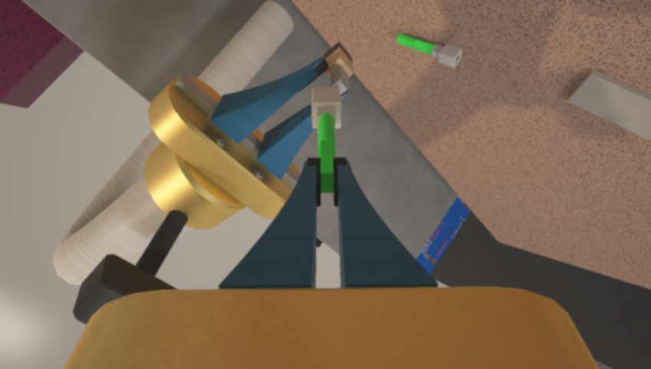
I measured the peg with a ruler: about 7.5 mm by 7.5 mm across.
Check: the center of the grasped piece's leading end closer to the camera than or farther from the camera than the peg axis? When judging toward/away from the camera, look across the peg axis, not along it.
Farther

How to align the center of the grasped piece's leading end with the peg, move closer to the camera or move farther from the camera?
Closer

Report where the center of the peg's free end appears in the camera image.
(340, 88)

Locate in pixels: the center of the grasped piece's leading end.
(326, 100)

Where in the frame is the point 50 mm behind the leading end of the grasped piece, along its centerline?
(326, 150)

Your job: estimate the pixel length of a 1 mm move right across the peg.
1.8

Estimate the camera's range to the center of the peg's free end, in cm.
21.1 cm

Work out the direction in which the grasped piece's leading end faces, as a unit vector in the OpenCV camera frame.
[0.00, -0.63, 0.78]

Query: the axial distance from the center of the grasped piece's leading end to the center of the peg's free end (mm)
1.1 mm

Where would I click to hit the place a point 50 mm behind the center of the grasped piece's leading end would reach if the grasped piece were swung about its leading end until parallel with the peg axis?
(326, 150)

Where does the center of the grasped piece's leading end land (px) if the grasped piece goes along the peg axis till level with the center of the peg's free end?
(326, 99)
